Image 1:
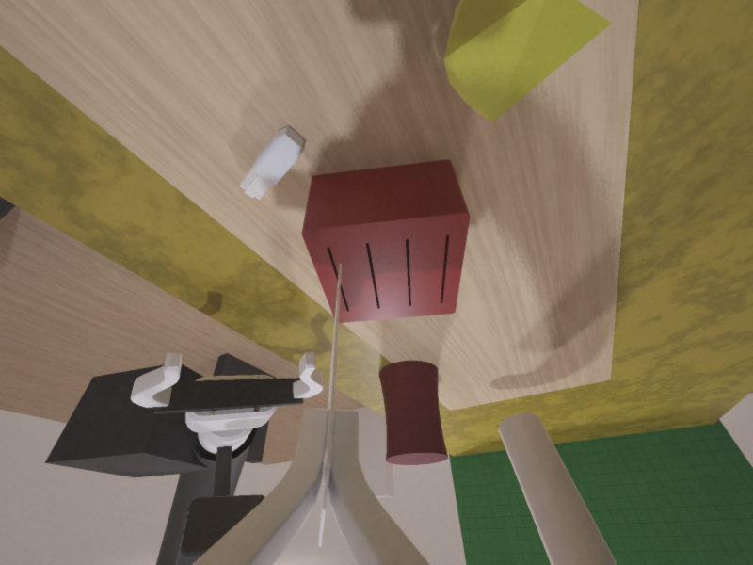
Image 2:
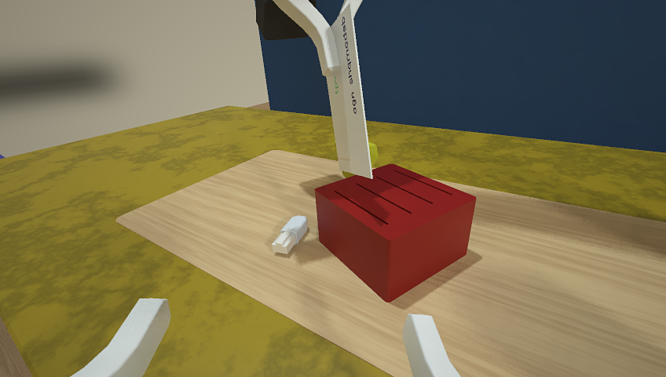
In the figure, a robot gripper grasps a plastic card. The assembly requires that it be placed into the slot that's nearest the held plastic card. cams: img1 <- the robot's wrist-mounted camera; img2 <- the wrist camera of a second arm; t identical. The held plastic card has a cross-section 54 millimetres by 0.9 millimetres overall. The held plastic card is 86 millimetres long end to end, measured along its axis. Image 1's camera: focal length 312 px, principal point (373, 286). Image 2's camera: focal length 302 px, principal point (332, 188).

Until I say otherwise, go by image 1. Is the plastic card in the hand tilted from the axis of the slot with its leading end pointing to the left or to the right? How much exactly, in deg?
0 degrees
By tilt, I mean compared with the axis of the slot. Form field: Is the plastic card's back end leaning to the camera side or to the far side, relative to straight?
The back end leans 16° to the camera side.
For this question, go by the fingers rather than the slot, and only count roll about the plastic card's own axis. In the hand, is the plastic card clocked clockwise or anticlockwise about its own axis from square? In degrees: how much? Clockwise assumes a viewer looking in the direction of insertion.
0 degrees
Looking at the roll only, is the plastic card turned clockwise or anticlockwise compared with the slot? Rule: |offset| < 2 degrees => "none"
clockwise
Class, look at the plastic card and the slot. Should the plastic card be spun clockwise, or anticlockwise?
anticlockwise
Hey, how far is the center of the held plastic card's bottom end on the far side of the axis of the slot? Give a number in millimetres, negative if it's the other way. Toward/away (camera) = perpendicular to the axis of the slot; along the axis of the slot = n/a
-4
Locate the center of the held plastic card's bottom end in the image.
(336, 310)
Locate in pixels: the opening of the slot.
(339, 283)
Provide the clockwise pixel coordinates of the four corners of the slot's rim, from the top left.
(326, 248), (330, 248), (349, 310), (346, 310)
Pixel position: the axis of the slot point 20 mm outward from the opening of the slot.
(337, 313)
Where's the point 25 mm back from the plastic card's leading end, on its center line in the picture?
(334, 347)
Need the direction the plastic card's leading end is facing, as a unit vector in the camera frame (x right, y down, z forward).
[-0.06, -0.58, 0.82]
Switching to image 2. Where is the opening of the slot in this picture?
(358, 205)
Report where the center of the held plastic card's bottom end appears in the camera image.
(353, 173)
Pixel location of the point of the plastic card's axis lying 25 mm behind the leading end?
(348, 132)
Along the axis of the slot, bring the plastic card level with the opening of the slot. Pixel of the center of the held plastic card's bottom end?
(354, 203)
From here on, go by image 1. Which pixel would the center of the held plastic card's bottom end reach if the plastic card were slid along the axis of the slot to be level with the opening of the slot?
(338, 278)
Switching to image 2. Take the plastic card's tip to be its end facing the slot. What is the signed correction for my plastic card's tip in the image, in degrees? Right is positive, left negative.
-6°
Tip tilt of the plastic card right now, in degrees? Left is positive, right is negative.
-6°
